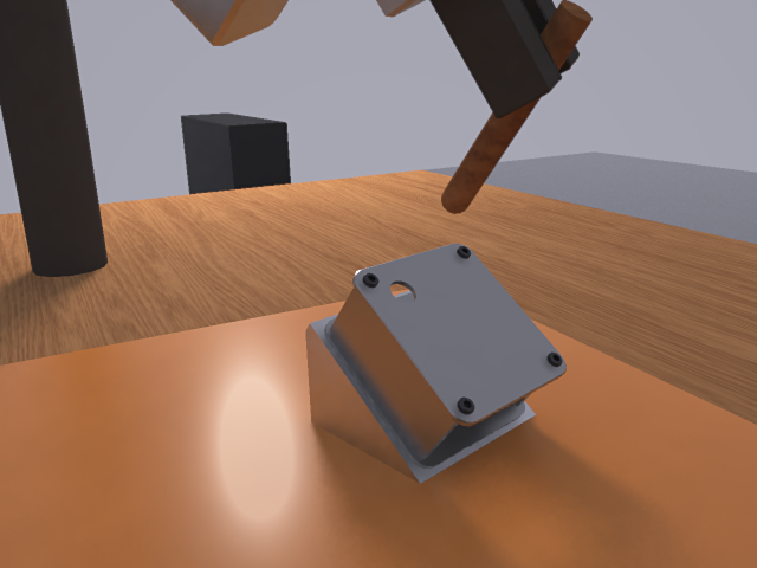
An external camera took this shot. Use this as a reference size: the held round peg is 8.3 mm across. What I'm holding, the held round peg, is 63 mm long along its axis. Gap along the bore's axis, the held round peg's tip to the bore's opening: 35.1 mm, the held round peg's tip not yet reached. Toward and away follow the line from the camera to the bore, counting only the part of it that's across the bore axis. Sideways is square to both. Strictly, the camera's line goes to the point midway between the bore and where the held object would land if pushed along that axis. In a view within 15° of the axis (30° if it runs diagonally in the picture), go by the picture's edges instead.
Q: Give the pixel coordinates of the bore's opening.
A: (403, 291)
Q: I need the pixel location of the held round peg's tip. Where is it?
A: (449, 209)
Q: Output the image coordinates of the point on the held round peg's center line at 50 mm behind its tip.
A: (544, 61)
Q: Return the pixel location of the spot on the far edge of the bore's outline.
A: (408, 283)
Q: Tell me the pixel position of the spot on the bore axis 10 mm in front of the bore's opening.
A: (416, 271)
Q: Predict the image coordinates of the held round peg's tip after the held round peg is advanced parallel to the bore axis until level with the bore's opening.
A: (399, 286)
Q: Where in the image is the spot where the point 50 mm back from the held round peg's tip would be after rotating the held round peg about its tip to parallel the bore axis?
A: (544, 61)
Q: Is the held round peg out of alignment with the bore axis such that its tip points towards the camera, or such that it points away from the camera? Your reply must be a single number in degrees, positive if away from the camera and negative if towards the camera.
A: 0
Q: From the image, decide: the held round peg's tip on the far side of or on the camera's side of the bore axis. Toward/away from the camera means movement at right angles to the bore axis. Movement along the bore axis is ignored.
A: far side
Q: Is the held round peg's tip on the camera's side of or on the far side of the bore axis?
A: far side
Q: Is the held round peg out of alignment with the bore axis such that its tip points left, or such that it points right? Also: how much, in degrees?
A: 0°
